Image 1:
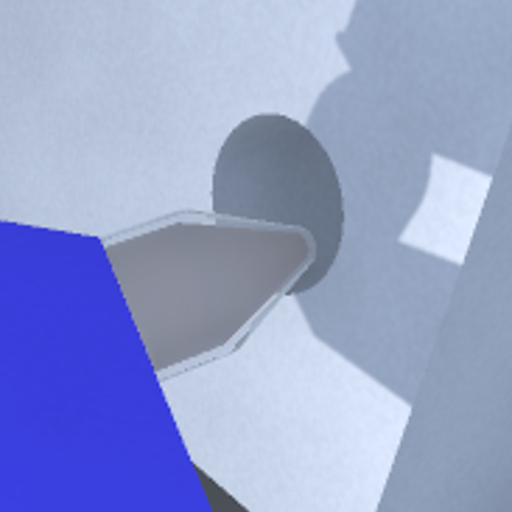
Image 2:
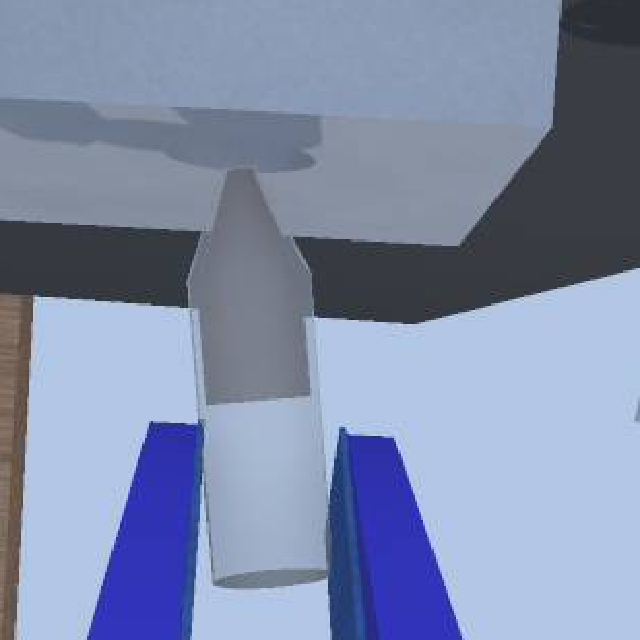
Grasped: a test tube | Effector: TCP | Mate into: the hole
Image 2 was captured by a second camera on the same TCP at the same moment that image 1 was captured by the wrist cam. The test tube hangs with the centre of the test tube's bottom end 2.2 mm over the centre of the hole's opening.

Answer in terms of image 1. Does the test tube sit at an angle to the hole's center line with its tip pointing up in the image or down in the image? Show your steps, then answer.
Tip at (303, 245)
10 mm back along its center line: (224, 274)
If it were straight, that would be at (227, 262)
The difference has a component of 11.2 px down in the image
At about 10.78 px/mm, that's 11.2 / 10.78 = 1.0 mm
Its back end leans asin(1.0 / 10) = 6° that way, so its tip points up in the image
Answer: Up
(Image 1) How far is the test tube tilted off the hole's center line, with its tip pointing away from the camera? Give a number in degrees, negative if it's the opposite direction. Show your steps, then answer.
If it were straight, the test tube would be seen about 45° from end-on
It's seen about 51° from end-on
Its back end leans 51 - 45 = 6° farther from the camera, so its tip points closer to the camera
Answer: -6
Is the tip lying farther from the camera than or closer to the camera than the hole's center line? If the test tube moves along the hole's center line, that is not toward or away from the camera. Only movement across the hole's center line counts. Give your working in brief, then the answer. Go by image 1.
Image 1: tip at (303, 245), hole at (274, 204)
Image 2: tip at (239, 164), hole at (240, 157)
Let g be the gap along the axis, d the offset away from image 1's camera, and s the offset downward in image 1
s ≈ 4.4 mm
In image 1 it looks -1.9 mm out along the axis: 0.72 g + 0.7 d - 0.01 s = -1.9
In image 2 it looks 0.8 mm out along the axis: 0.98 g + 0.15 d - 0.14 s = 0.8
Solving: g = 2.2 mm, d = -4.9 mm
Answer: Closer
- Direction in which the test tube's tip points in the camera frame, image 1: [0.84, -0.30, 0.46]
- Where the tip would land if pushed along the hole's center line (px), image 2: (240, 145)
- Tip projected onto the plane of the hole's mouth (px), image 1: (320, 241)
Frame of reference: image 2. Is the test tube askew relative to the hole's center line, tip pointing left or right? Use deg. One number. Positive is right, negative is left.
-8
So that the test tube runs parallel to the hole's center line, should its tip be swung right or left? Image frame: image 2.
Right
